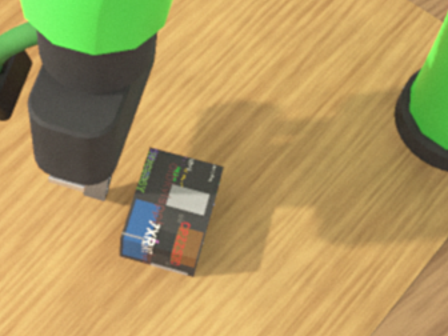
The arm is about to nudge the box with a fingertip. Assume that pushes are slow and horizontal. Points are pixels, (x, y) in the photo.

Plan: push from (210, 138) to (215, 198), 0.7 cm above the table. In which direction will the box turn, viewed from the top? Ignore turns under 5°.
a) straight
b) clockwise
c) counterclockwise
b

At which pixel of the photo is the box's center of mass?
(171, 211)
